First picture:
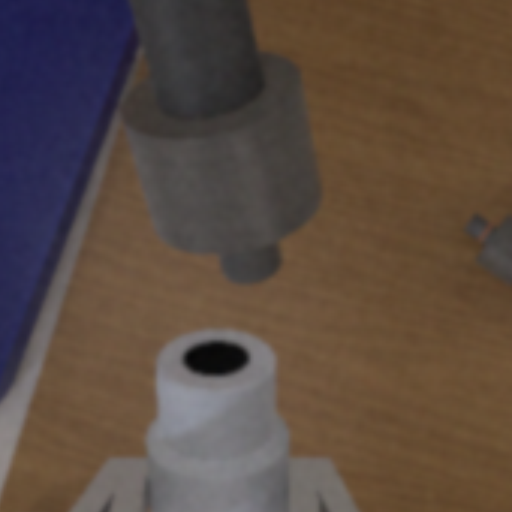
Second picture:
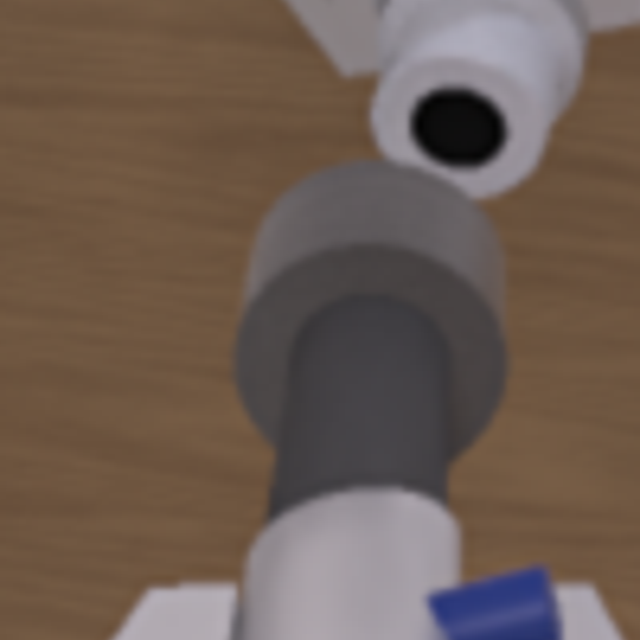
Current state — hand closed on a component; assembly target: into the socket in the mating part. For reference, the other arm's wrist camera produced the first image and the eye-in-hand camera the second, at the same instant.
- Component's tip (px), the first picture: [252, 266]
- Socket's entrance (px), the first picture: [216, 358]
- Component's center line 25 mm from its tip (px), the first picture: [202, 54]
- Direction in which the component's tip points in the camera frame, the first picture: [0.17, 0.80, 0.57]
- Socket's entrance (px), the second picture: [458, 128]
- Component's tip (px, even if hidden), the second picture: [382, 227]
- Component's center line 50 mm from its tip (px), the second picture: [348, 618]
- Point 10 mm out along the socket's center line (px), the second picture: [437, 204]
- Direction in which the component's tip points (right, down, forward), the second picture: [-0.03, -0.44, 0.90]
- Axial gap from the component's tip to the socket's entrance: 11.2 mm
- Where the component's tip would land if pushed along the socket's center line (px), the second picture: [408, 142]
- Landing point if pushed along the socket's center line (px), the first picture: [253, 356]

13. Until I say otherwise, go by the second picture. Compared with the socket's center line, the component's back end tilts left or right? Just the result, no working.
Right

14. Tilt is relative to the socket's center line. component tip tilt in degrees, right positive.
-5

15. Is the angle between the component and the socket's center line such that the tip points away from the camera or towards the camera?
Away

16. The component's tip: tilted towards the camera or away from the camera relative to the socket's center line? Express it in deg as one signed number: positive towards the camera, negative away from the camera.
-12

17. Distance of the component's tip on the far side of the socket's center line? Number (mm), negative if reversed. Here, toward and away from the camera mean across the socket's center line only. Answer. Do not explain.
2.5

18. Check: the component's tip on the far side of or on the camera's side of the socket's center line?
Far side

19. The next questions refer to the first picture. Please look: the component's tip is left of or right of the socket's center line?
Right

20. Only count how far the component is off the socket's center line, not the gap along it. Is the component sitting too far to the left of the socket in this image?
No

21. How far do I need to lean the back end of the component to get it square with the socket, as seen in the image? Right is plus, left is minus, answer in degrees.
11°

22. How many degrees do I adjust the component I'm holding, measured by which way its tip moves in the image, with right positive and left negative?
-11°
